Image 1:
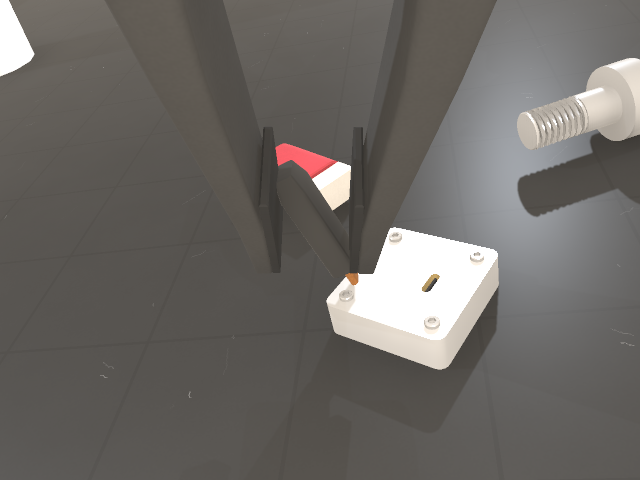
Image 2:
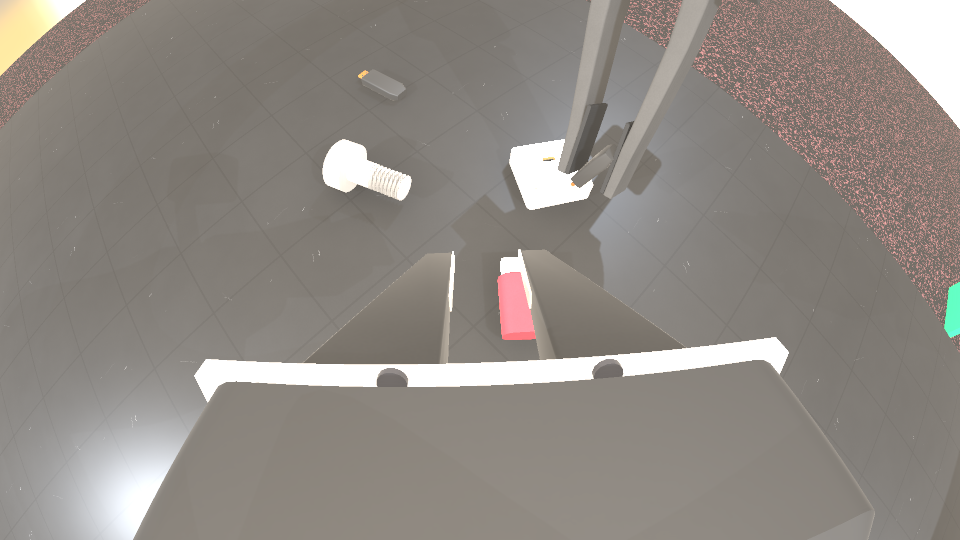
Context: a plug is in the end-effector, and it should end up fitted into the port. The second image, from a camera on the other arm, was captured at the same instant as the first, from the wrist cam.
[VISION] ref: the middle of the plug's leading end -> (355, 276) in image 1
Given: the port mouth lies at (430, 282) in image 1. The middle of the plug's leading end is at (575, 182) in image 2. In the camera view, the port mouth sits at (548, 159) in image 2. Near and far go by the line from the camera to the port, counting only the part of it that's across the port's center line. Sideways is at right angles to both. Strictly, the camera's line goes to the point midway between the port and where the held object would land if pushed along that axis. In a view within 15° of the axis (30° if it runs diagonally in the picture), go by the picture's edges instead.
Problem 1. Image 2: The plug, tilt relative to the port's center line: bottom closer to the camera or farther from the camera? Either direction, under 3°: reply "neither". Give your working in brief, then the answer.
Bottom at (575, 182)
30 mm back along its center line: (600, 162)
If it were straight, that would be at (587, 150)
The difference has a component of 4.4 px closer to the camera
At about 1.33 px/mm, that's 4.4 / 1.33 = 3.3 mm
Its upper end leans asin(3.3 / 30) = 6° that way, so its bottom points farther from the camera
Final answer: farther
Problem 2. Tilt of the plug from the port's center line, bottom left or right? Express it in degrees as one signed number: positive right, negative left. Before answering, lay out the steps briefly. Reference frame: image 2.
Bottom at (575, 182)
30 mm back along its center line: (600, 162)
If it were straight, that would be at (587, 150)
The difference has a component of 15.7 px right
At about 1.82 px/mm, that's 15.7 / 1.82 = 8.6 mm
Its upper end leans asin(8.6 / 30) = 17° that way, so its bottom points left
Final answer: -17
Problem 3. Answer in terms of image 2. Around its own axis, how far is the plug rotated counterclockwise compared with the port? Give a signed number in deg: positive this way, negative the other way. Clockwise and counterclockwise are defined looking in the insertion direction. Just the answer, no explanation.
34
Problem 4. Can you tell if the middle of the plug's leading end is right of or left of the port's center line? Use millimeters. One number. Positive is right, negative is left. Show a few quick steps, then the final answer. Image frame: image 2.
Bottom at (575, 182), port at (548, 159)
Gap along the axis ≈ 2.6 mm
Pushed straight in, it lands at (574, 184)
Its miss has a component of 32.1 px right
Scale that way ≈ 1.62 px/mm
Offset = 32.1 / 1.62 = 19.8 mm
Final answer: 19.8
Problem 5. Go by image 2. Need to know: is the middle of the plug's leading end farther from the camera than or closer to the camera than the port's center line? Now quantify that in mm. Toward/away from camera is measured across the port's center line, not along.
12.4 mm closer
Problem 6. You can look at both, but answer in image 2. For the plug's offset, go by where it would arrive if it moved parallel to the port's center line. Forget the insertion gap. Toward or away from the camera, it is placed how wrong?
Too much toward the camera
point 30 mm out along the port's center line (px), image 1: (420, 202)
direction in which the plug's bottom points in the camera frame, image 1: [0.49, 0.71, 0.51]
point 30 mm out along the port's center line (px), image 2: (557, 127)
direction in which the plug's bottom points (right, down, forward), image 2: [-0.26, 0.20, 0.94]
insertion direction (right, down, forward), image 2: [-0.04, 0.41, 0.91]
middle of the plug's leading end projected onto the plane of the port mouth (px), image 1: (356, 282)
